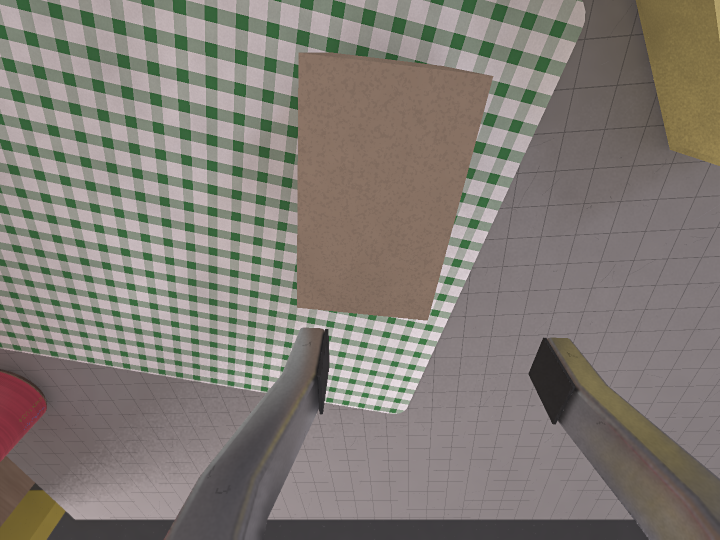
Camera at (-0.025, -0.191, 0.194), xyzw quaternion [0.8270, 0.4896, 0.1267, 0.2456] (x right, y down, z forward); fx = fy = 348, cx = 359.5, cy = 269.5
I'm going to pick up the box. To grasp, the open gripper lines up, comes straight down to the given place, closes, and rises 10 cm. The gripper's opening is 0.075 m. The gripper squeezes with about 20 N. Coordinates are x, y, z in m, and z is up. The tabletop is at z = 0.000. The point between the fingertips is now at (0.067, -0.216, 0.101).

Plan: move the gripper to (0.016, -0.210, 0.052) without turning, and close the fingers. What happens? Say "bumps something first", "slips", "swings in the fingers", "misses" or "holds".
holds

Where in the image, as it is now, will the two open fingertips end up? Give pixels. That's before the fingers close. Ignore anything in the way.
(288, 179) and (469, 185)

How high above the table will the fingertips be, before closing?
0.052 m

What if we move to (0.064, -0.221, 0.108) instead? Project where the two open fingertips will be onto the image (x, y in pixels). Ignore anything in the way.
(311, 360) and (526, 369)

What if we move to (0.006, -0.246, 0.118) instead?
(111, 284) and (387, 295)

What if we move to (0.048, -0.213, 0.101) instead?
(305, 308) and (527, 317)

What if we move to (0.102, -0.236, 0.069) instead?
(338, 360) and (487, 366)

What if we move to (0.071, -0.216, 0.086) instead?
(338, 327) and (522, 335)

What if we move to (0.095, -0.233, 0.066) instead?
(338, 344) and (488, 350)

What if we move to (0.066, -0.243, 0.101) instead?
(269, 370) and (463, 378)
